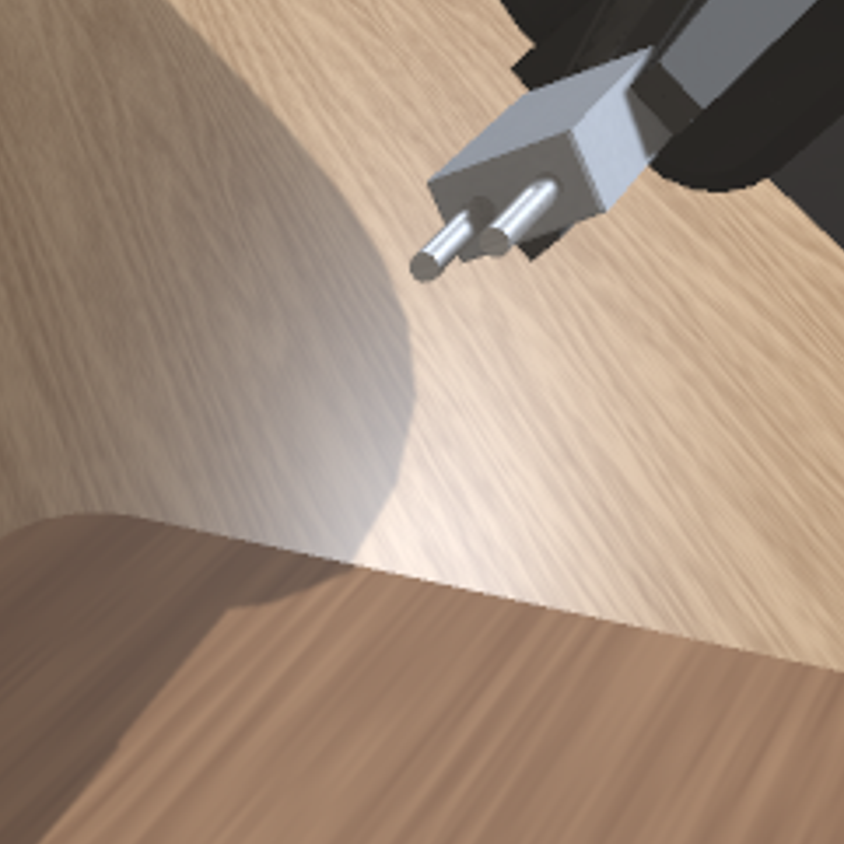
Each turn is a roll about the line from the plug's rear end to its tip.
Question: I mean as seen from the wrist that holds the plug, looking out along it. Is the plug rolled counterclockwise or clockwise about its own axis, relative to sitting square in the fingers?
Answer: counterclockwise
